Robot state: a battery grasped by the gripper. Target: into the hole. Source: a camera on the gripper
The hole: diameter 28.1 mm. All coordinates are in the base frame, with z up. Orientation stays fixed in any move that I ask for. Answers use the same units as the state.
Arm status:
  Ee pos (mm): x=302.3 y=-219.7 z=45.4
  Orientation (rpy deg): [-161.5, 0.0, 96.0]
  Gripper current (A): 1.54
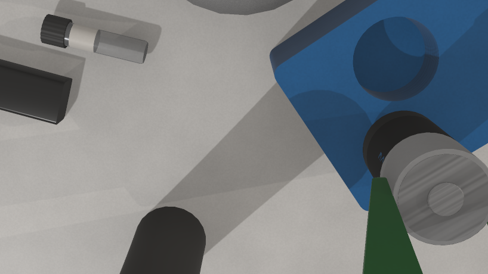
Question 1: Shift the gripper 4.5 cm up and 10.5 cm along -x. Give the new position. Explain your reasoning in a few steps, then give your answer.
Now at x=302.3 y=-219.7 z=45.4
Move by x=-105.0 y=0.0 z=45.0
x: 302.3 - 105.0 = 197.3
y: -219.7 + 0.0 = -219.7
z: 45.4 + 45.0 = 90.4
=> x=197.3 y=-219.7 z=90.4
